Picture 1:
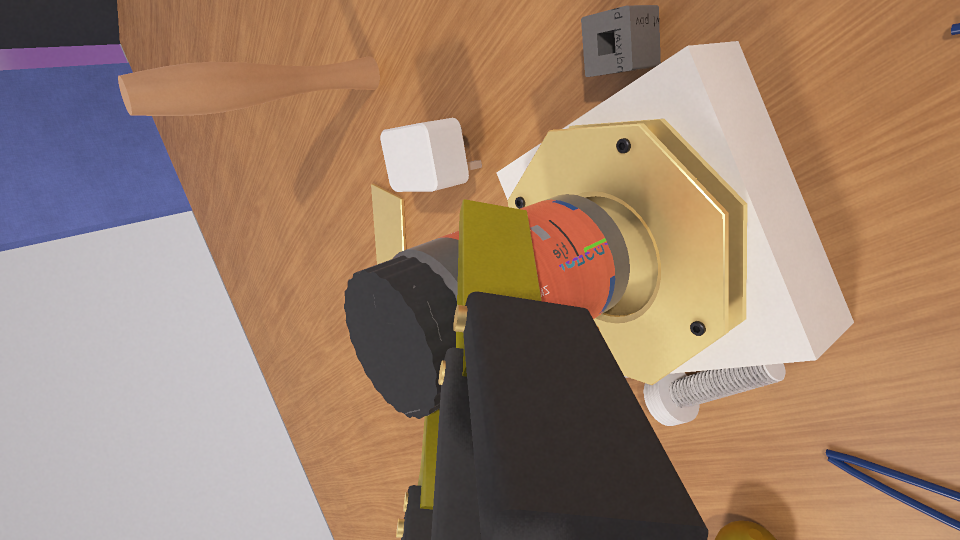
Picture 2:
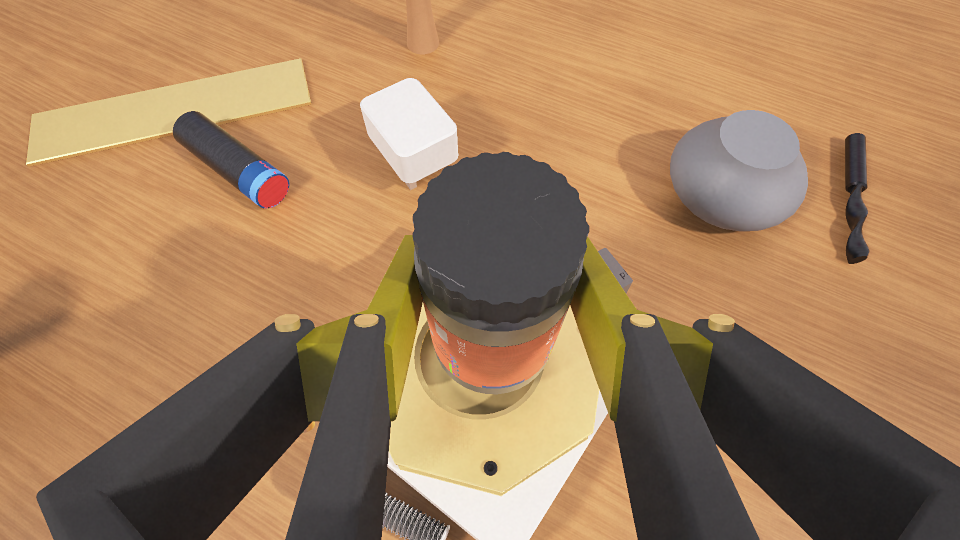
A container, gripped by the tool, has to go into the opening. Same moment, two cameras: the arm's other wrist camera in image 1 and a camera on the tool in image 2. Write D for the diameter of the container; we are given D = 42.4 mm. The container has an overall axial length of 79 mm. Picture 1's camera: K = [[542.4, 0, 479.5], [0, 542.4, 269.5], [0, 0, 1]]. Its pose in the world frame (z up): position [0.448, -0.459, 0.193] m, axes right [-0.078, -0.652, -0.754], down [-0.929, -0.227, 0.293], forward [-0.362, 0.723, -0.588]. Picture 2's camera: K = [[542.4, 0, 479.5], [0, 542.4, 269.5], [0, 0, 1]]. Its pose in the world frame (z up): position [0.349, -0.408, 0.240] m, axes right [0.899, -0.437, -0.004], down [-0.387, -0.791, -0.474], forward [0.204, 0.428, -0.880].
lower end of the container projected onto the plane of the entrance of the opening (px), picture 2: (492, 347)
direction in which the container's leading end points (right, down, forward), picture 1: [0.73, -0.31, 0.61]
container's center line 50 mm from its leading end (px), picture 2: (496, 276)
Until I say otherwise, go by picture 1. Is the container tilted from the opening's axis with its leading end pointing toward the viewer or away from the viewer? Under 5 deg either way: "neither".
neither
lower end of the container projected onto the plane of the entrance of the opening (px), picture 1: (600, 244)
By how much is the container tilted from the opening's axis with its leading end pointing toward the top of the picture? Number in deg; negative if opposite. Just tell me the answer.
2
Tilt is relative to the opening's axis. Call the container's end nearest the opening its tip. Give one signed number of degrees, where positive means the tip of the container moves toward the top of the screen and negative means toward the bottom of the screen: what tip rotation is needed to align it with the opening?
-2
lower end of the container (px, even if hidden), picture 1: (578, 253)
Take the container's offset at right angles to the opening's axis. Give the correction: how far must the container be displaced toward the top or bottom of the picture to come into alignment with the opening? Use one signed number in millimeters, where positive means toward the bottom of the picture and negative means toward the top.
+4.6 mm
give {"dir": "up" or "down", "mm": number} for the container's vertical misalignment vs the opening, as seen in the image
{"dir": "up", "mm": 4.6}
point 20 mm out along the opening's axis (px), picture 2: (479, 333)
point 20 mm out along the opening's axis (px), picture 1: (562, 275)
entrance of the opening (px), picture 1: (600, 258)
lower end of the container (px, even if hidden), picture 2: (492, 336)
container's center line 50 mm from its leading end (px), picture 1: (470, 305)
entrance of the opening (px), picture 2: (479, 353)
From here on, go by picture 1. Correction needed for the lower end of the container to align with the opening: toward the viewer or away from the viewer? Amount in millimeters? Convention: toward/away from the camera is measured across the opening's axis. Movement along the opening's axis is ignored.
away, 2.7 mm
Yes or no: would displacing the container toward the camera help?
No
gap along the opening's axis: 11.6 mm
